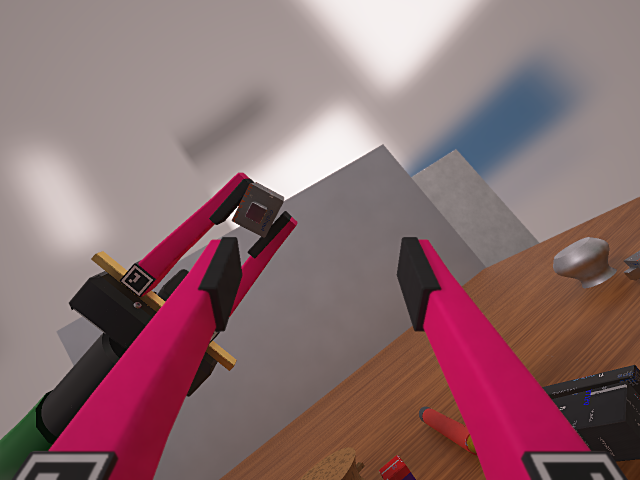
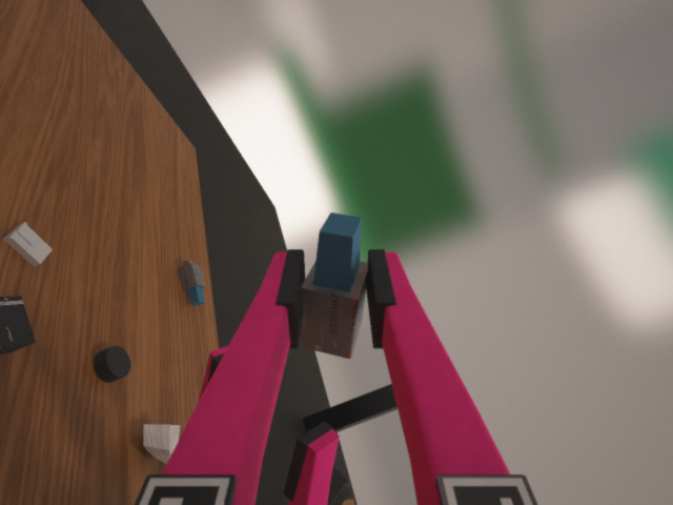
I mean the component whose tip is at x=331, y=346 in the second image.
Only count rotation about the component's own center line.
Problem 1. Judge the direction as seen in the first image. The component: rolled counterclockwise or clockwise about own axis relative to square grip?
Counterclockwise

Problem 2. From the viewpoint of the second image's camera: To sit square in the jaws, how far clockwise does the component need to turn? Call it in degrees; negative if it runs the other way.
-14

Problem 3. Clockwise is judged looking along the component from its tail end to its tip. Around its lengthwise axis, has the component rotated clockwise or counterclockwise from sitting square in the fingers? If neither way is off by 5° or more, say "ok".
Clockwise
